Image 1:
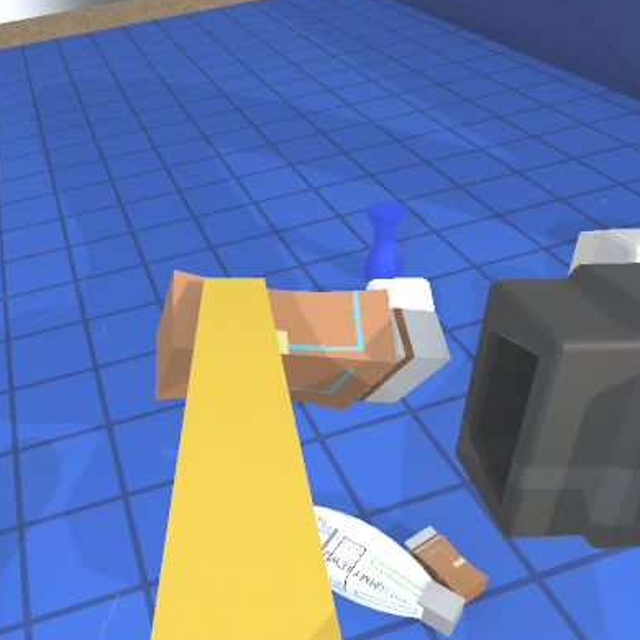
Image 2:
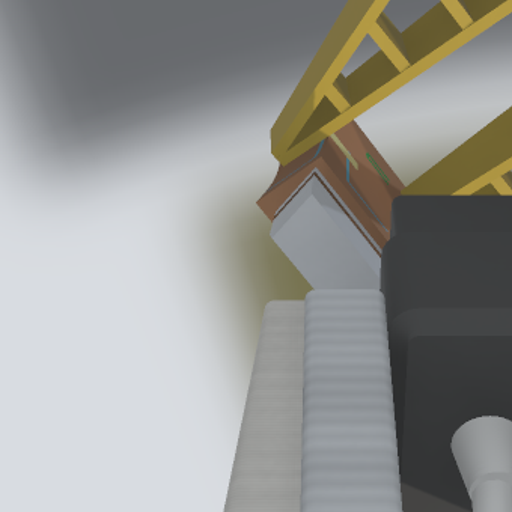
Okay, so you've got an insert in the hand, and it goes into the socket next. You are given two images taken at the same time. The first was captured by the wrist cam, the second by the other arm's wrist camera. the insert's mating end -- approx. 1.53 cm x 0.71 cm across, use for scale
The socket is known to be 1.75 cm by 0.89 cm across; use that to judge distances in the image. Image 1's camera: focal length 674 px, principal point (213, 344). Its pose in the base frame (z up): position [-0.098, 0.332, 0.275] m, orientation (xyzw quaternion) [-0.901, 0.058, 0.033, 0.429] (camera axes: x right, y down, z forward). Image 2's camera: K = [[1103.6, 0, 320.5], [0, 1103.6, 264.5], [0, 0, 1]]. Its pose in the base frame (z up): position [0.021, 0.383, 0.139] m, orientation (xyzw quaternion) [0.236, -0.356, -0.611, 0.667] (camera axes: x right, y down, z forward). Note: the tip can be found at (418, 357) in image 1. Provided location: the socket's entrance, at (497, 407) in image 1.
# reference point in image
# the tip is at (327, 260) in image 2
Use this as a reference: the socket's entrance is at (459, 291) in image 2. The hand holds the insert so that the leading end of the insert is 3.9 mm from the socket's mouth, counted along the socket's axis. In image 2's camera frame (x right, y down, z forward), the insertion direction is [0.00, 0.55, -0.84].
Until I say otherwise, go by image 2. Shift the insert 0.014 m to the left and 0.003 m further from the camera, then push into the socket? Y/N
No. That move goes the wrong way. Swing the insert's tail end 3° to the left and 9° nearer to the camera, pivoting on its tip. Turn it 38° anticlockwise, as seen from its tail end. Shift the insert 0.014 m to the right and 0.003 m further from the camera. Then slide it straight in.
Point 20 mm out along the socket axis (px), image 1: (316, 413)
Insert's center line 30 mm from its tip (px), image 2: (341, 167)
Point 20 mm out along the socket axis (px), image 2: (442, 199)
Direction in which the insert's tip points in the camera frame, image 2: [-0.07, 0.42, -0.90]
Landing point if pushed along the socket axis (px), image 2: (328, 280)
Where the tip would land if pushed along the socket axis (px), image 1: (448, 356)
